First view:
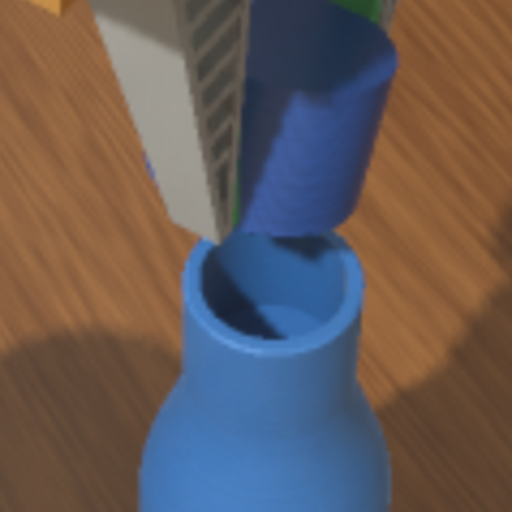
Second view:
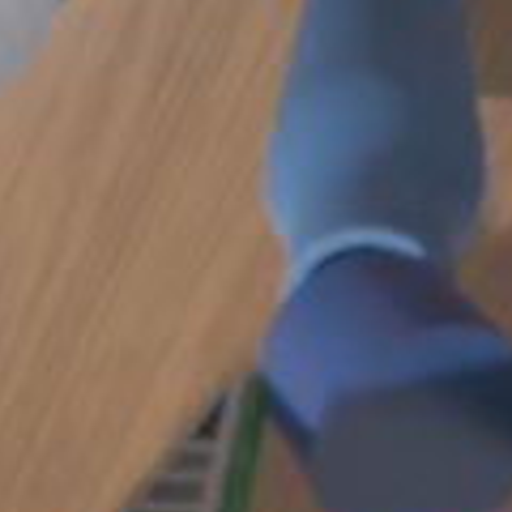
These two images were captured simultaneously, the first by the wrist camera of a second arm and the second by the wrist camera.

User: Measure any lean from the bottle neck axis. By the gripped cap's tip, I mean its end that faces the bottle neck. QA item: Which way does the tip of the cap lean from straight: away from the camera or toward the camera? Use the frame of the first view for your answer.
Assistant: The tip leans 19° toward the camera.
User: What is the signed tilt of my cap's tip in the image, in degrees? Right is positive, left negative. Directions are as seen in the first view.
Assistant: -11°
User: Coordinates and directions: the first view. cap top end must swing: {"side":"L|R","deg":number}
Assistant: {"side":"L","deg":11}
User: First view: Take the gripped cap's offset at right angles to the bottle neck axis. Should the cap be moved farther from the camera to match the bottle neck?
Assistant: No
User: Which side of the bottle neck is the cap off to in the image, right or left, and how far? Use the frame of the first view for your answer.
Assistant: Left, 3 mm
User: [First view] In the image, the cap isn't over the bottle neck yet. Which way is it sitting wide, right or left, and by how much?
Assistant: Left, 3 mm
